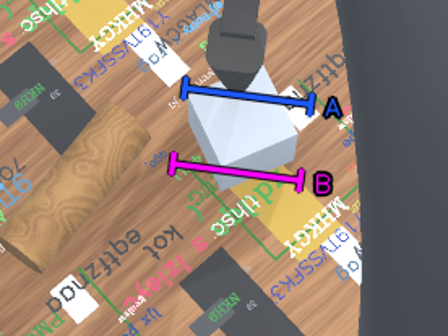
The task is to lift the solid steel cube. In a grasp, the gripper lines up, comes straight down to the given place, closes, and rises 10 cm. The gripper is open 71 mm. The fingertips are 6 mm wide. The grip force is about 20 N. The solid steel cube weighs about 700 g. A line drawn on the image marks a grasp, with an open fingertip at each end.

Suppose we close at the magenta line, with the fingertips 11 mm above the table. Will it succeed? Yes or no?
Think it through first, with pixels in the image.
Open fingertips: (172, 163) and (300, 180)
Way in: clear.
The fingers overlap it by 34 mm from their tips.
They meet a corner or a slope.
That's too steep for friction to hold.
Answer: No
